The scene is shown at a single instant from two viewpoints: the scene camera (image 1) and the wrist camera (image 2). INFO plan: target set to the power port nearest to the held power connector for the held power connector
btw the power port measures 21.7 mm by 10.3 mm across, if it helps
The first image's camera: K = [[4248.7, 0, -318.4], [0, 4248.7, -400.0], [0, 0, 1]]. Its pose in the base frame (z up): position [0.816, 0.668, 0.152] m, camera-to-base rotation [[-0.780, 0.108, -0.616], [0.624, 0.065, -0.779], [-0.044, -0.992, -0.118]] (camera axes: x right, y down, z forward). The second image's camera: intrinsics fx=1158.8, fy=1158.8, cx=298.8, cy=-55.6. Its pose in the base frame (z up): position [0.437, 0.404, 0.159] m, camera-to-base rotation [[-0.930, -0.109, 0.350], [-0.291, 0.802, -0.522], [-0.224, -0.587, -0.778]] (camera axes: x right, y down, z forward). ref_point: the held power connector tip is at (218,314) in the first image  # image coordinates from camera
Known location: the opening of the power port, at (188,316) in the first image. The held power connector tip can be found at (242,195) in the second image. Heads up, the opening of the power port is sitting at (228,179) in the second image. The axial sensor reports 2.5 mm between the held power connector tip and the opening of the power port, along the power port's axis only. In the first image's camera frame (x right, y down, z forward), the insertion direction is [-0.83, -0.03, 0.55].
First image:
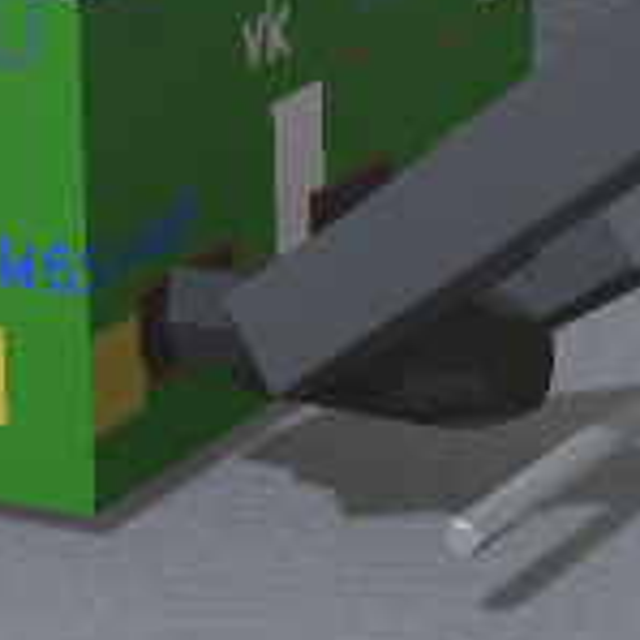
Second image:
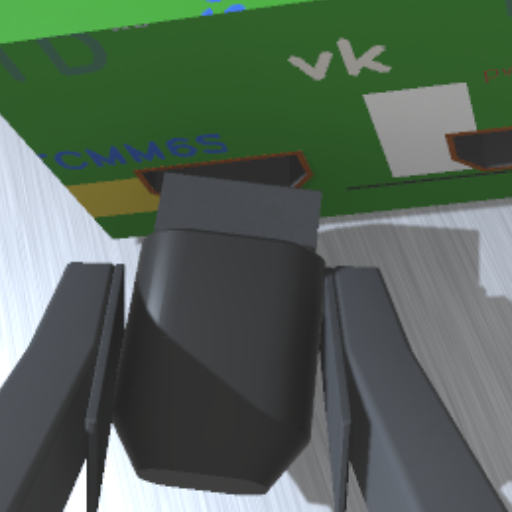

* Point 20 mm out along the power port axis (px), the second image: (223,324)
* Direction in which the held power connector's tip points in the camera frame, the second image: [0.10, -0.80, 0.59]

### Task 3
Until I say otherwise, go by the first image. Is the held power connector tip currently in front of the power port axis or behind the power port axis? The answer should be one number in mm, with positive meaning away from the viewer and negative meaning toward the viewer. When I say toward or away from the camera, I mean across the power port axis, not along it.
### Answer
2

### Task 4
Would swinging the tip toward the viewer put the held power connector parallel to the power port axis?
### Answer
Yes
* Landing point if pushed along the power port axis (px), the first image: (197,311)

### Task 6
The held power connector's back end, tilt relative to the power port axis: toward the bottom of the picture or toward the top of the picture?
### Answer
Down

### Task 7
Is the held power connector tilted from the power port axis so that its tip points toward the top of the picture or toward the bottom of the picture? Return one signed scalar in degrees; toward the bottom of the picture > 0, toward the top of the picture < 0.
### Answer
-2

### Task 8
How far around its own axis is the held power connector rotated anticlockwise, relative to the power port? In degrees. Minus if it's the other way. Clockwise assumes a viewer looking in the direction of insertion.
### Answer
-17
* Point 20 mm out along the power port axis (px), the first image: (359,339)
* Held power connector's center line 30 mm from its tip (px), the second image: (210,426)
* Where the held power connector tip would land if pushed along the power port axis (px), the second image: (243,178)
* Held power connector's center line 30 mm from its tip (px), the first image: (463,356)
